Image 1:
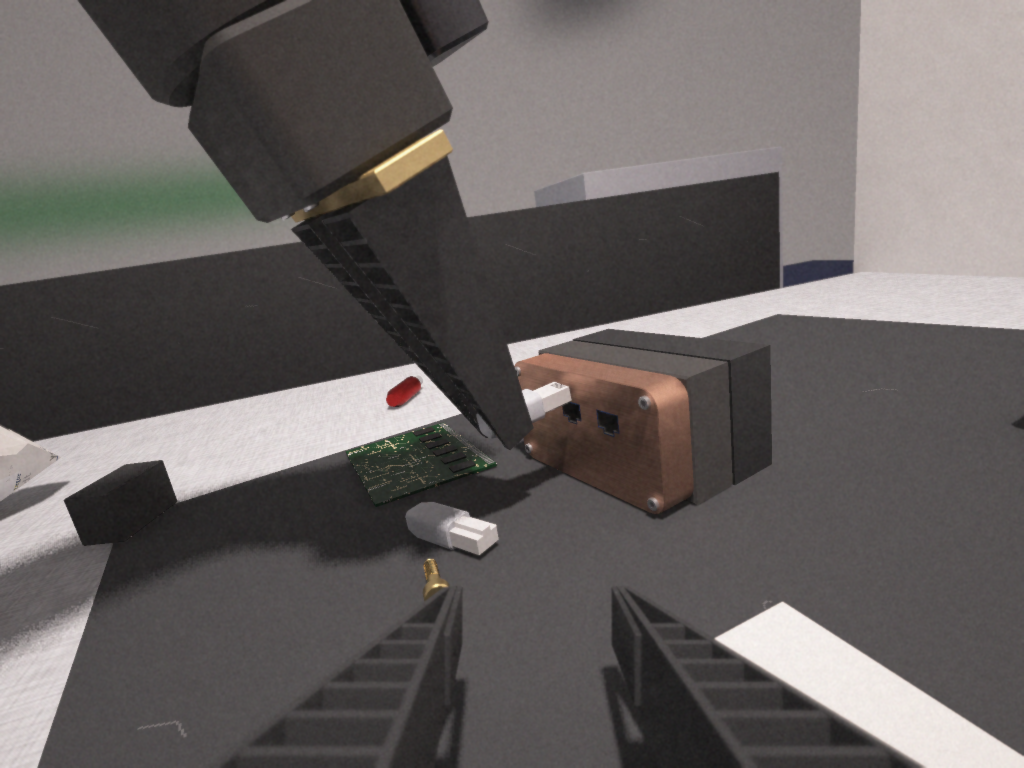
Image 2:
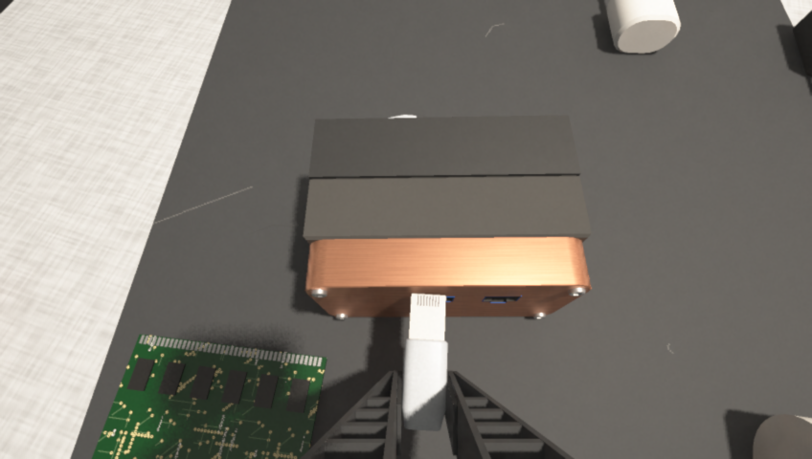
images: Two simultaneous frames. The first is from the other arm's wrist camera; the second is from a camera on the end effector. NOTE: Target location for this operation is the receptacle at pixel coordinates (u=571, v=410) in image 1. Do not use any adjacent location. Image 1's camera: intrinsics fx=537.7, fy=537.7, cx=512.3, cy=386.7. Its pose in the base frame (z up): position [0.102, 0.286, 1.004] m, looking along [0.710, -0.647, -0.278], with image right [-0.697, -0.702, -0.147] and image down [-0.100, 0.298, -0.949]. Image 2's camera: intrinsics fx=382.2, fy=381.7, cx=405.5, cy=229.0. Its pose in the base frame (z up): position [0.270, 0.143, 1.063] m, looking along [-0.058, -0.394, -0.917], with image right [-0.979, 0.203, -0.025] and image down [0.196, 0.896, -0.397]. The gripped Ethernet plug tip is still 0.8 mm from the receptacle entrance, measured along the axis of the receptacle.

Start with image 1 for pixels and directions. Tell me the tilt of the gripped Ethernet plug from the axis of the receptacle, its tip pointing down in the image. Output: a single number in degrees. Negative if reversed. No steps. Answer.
-4
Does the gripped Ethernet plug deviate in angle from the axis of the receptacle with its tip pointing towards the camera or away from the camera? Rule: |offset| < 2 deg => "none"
towards
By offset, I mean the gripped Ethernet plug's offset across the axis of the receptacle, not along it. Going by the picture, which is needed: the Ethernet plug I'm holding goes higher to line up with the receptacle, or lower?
lower
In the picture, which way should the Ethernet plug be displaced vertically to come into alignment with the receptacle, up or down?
Down
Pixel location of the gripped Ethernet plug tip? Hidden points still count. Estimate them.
[563, 390]
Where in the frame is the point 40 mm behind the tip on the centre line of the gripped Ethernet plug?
[487, 424]
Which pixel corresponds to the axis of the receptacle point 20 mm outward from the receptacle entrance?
[535, 423]
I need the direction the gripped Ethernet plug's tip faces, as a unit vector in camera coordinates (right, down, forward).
[0.84, -0.36, 0.40]
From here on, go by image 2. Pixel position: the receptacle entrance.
[436, 299]
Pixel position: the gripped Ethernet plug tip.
[428, 295]
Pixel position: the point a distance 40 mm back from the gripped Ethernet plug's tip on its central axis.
[422, 421]
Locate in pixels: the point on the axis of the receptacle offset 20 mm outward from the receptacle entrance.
[437, 355]
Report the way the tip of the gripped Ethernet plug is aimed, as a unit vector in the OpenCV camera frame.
[0.06, -0.95, 0.30]
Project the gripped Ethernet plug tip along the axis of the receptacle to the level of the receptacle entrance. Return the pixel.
[428, 293]
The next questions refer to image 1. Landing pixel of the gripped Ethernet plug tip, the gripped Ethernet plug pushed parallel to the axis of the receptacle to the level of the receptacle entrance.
[564, 390]
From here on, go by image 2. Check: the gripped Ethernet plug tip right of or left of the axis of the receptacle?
left
